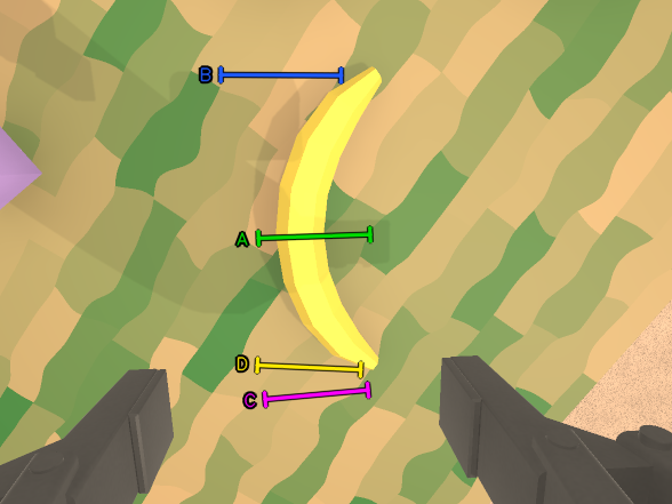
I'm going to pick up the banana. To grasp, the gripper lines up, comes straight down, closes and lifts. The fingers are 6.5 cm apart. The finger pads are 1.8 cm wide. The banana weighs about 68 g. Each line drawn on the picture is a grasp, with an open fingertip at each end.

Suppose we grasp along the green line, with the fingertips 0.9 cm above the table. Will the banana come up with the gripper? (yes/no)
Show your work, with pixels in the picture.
Open fingertips: [258, 238] and [370, 234]
Way in: clear.
The fingers overlap it by 1.5 cm from their tips.
Width at the pads: 2.8 cm
Once gripped, the pads press on it head-on.
Weight: about 68 g
Center of mass: [318, 233], 1.1 cm horizontally from the middle of where it's gripped
The pads can hold that.
Answer: yes
